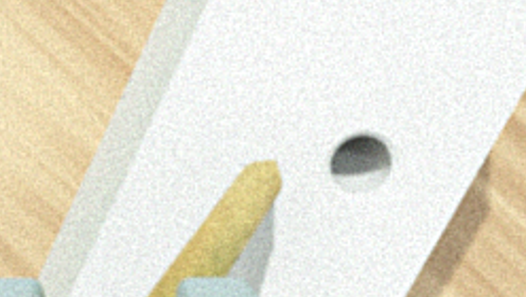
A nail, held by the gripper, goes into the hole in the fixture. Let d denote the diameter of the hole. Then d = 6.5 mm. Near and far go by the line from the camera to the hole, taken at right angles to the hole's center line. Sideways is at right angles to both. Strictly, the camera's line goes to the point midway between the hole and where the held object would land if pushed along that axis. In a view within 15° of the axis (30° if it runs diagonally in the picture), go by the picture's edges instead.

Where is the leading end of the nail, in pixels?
(274, 161)
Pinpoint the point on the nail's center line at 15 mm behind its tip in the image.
(240, 210)
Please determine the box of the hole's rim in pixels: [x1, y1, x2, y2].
[330, 137, 393, 197]
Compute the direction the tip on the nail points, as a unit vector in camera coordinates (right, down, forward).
[0.31, -0.40, 0.86]
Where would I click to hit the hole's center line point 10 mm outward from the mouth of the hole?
(379, 200)
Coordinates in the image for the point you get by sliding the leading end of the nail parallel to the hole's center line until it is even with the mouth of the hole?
(272, 155)
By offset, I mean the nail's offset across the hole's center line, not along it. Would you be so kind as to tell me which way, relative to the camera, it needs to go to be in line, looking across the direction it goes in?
Away from the camera
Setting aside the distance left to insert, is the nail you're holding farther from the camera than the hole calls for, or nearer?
Nearer
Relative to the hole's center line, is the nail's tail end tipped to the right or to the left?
Left
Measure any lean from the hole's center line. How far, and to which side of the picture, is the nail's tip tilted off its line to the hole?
16° to the right
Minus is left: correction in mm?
7.8 mm
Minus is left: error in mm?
-7.8 mm
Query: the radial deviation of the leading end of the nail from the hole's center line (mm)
9.3
